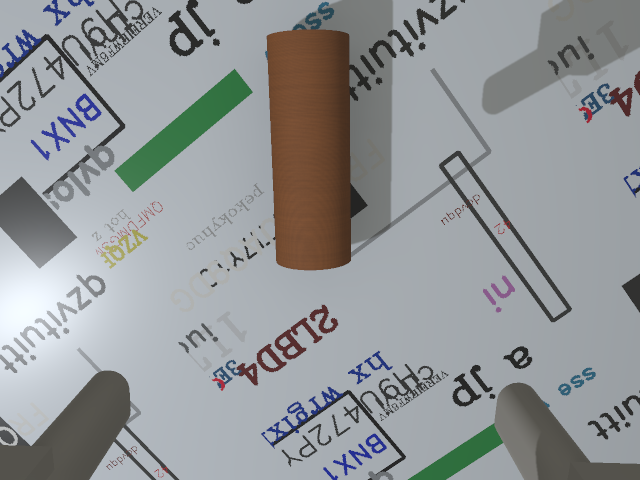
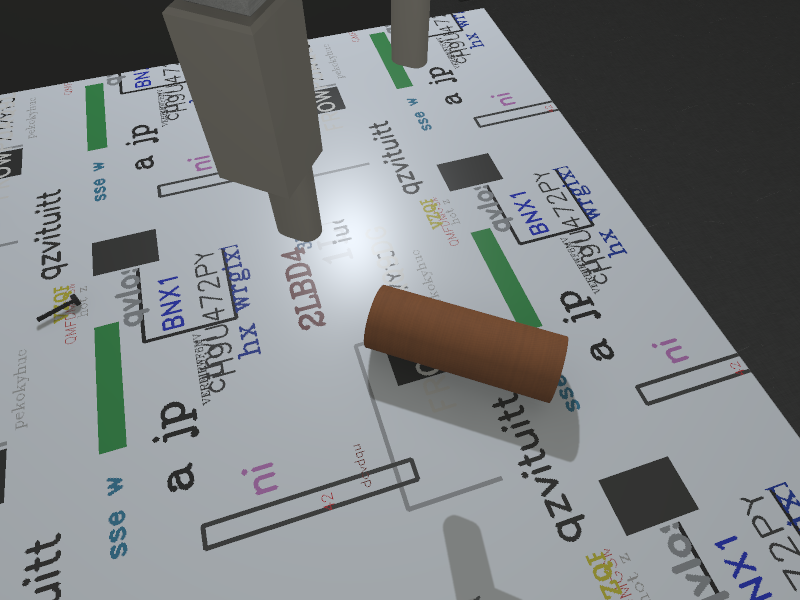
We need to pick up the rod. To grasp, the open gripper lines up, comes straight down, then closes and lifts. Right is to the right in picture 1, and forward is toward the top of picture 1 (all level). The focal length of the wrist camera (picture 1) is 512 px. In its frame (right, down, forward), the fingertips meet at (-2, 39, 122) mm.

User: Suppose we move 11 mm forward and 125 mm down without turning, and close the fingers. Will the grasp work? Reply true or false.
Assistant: true

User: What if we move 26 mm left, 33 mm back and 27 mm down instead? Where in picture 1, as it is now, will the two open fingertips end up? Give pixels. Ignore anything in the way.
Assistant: (87, 448) and (372, 456)

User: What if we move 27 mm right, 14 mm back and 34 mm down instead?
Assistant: (262, 380) and (543, 389)

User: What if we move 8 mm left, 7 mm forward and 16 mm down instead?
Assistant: (120, 343) and (447, 353)

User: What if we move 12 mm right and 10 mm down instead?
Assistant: (190, 378) and (528, 388)

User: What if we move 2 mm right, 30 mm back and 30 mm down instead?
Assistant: (181, 434) and (462, 442)
